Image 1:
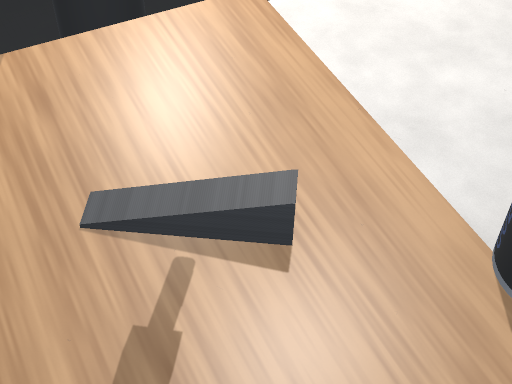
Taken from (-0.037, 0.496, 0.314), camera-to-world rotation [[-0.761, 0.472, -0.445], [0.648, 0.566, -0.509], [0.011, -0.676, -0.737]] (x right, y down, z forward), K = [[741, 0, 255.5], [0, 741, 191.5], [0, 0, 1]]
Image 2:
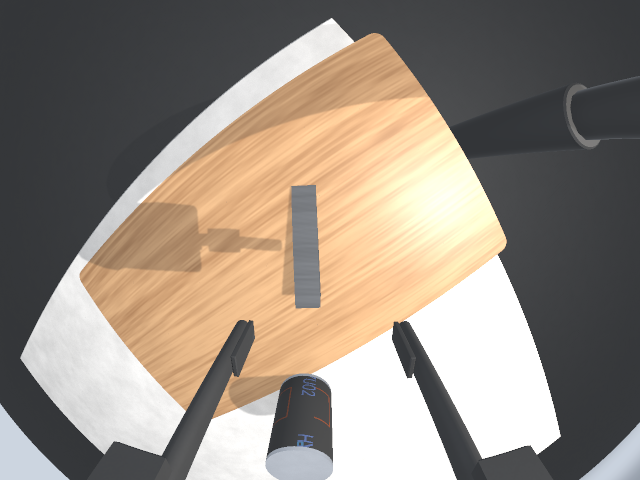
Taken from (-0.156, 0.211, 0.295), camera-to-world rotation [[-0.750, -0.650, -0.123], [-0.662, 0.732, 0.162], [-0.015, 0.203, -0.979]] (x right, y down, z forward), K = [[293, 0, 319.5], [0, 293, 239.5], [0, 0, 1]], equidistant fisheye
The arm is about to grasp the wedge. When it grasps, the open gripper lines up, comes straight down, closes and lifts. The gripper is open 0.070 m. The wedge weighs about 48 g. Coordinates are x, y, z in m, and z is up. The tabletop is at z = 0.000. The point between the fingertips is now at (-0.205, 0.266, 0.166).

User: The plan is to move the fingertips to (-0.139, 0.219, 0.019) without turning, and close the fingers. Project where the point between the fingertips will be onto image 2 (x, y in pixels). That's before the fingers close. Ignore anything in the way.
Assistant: (304, 174)

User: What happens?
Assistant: The fingers miss it, and close on air.
